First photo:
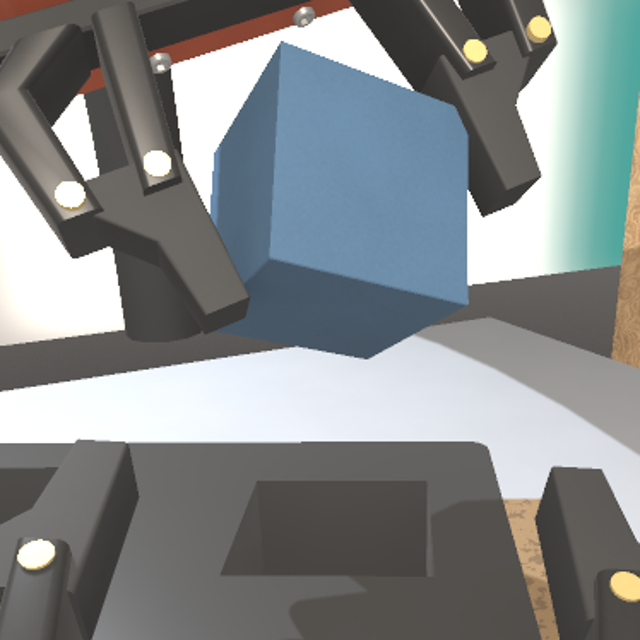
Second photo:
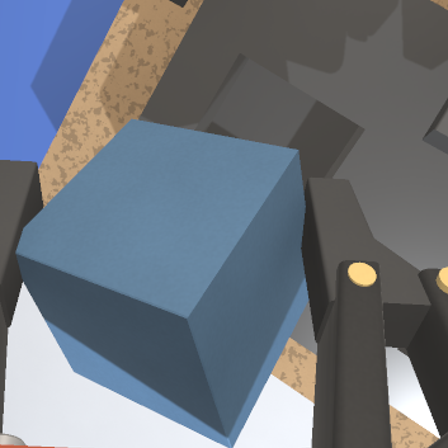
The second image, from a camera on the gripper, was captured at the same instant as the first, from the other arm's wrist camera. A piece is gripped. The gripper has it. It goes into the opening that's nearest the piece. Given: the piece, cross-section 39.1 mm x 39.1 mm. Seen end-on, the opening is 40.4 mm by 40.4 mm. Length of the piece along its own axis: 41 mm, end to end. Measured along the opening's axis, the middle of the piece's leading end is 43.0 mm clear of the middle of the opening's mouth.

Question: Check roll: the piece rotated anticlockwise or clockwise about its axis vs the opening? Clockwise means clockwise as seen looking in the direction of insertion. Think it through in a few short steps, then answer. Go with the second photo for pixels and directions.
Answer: Across its leading end, its midline runs from (153, 184) to (308, 223)
Matched to the opening, that would run from (152, 154) to (300, 253)
So it's rolled about 30° anticlockwise
Answer: anticlockwise
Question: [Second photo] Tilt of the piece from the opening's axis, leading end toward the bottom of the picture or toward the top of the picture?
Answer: up
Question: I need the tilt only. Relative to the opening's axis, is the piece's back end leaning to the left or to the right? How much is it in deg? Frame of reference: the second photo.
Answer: 18° left
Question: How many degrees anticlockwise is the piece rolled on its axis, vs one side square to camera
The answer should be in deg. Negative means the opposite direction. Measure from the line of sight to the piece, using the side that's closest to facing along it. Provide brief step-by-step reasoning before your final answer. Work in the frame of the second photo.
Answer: Across its leading end, its midline runs from (153, 184) to (308, 223)
Square to the camera, that would run from (154, 151) to (298, 255)
So it's rolled about 34° anticlockwise
Answer: 34
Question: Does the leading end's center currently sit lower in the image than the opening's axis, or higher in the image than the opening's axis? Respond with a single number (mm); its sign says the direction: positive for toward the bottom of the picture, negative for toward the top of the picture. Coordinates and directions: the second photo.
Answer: 4.1
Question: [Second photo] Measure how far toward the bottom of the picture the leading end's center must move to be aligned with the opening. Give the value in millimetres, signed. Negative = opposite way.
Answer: -4.1
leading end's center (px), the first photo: (327, 318)
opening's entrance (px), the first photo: (334, 522)
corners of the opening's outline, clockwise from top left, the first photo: (256, 481), (427, 480), (435, 576), (219, 575)
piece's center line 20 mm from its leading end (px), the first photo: (330, 223)
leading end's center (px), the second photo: (225, 202)
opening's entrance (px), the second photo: (263, 150)
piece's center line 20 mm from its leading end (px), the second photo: (178, 268)
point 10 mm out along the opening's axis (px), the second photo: (258, 157)
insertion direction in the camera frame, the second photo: [0.26, -0.18, 0.95]
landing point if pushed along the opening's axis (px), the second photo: (255, 164)
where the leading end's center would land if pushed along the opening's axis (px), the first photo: (335, 512)
